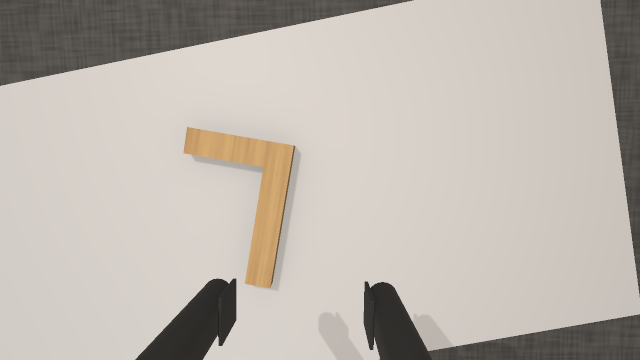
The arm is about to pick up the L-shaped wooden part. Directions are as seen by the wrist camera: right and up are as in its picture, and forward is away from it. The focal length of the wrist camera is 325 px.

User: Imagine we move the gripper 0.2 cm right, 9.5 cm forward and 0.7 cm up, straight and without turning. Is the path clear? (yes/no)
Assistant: yes

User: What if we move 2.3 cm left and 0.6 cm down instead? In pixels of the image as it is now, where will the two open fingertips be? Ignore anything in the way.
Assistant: [183, 313] and [310, 316]

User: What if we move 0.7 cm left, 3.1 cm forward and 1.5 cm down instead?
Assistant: [239, 306] and [343, 308]

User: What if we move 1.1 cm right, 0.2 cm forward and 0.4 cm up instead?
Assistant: [263, 287] and [389, 290]

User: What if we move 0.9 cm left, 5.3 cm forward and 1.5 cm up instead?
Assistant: [244, 241] and [337, 243]
